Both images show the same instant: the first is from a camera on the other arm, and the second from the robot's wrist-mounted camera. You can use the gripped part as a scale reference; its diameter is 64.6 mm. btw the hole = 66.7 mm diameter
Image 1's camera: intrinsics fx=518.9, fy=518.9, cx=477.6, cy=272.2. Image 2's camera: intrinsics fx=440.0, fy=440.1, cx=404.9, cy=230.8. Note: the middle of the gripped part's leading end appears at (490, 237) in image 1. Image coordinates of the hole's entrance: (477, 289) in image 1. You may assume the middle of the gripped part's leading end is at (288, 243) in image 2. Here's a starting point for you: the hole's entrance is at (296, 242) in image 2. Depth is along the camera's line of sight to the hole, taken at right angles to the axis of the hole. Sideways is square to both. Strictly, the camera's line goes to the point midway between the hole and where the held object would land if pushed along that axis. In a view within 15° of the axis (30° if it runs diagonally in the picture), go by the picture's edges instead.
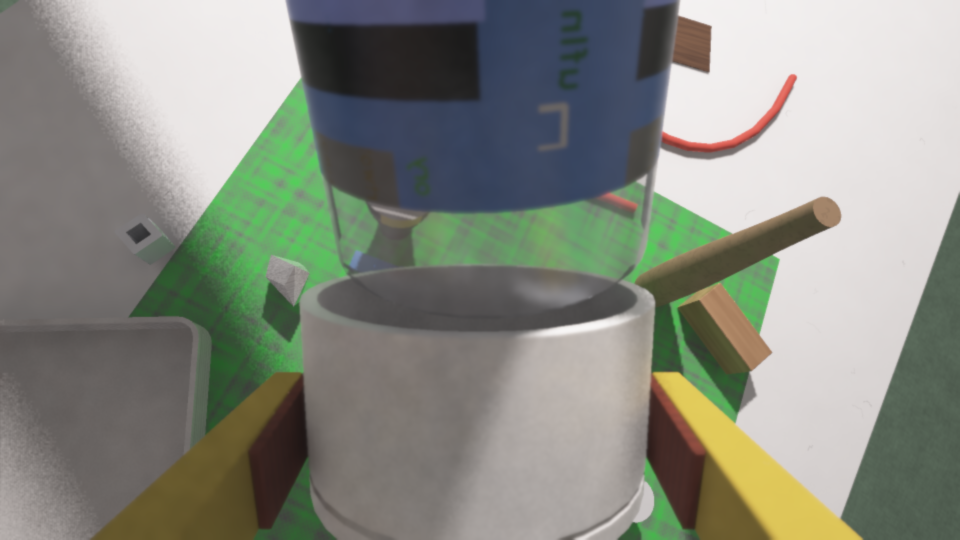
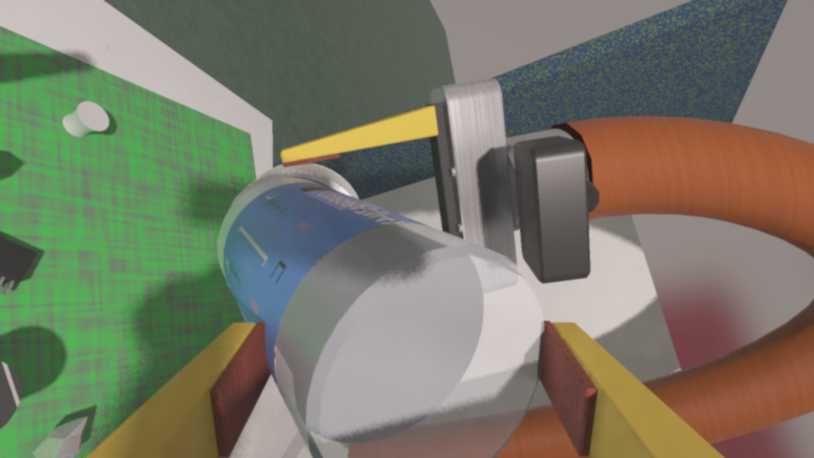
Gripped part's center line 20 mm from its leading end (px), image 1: (487, 146)
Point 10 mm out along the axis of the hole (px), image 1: (477, 243)
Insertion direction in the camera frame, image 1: [0.00, 0.99, 0.17]
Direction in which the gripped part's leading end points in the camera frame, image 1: [0.04, 0.86, 0.51]
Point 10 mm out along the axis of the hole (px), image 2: (295, 247)
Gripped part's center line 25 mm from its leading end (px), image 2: (304, 257)
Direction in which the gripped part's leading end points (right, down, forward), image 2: [-0.49, -0.22, 0.84]
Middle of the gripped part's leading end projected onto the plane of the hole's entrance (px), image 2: (291, 237)
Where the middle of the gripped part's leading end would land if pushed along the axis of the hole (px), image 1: (490, 287)
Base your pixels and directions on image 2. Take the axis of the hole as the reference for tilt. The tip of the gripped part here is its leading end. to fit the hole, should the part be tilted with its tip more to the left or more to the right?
right
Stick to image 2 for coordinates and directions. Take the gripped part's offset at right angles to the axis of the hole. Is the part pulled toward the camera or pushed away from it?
pulled
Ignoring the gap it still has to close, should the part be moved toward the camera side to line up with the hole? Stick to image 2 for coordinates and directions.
No
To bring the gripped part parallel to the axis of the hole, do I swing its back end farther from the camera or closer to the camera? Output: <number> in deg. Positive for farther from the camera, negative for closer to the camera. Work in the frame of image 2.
9
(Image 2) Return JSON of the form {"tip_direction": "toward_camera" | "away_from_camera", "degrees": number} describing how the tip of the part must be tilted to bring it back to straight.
{"tip_direction": "toward_camera", "degrees": 9}
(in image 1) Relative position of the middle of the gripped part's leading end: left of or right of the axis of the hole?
Right
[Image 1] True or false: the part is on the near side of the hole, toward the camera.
False
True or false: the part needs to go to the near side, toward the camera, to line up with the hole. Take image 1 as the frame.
True
